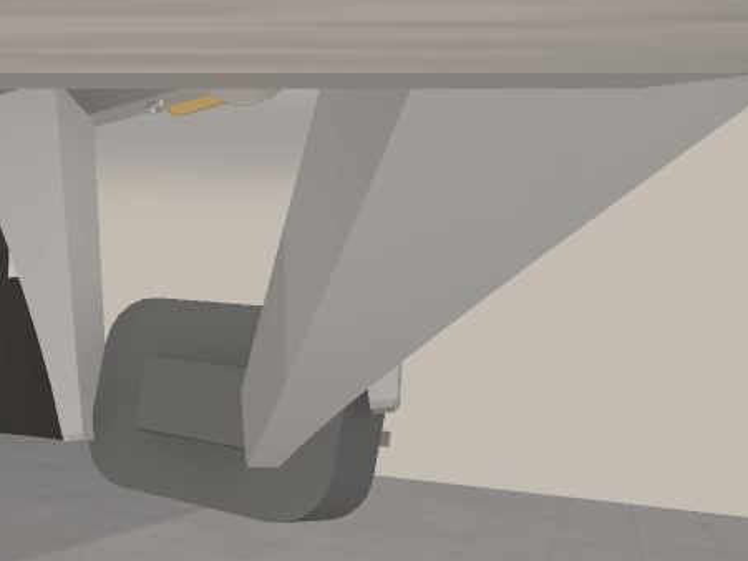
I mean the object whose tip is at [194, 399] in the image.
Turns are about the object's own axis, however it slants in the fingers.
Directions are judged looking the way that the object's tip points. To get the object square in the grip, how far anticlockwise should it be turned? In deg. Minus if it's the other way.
-16.0

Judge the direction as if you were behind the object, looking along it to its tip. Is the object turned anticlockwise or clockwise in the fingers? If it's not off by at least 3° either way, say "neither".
Anticlockwise

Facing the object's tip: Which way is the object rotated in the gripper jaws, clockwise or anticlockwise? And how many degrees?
Clockwise, 16.0°

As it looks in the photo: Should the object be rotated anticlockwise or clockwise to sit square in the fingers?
Anticlockwise
